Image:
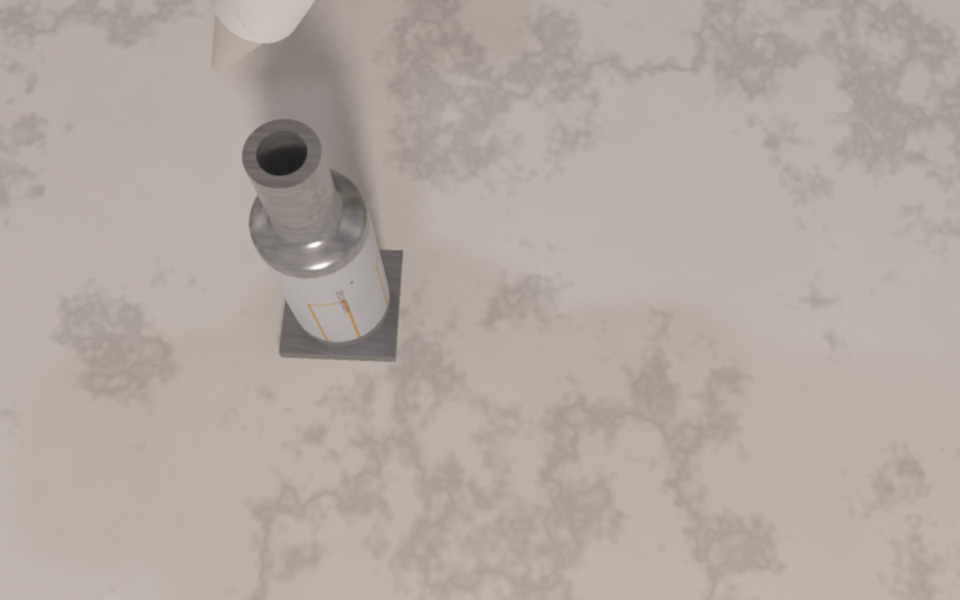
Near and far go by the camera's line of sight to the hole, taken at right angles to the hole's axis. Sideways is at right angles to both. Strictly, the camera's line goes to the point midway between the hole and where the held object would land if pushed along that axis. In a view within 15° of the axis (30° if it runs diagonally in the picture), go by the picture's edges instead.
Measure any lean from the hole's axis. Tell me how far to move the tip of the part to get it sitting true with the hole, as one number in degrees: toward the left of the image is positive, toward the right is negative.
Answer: -20°
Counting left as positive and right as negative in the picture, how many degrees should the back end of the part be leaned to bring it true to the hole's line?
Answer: 20°
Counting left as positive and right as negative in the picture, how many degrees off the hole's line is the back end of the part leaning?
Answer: -20°
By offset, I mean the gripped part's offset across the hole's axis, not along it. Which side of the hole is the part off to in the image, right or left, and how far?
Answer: Left, 4.3 mm
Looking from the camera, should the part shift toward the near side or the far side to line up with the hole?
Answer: Far side
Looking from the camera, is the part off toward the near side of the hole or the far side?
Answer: Near side
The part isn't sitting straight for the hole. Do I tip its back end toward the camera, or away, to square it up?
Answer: Away
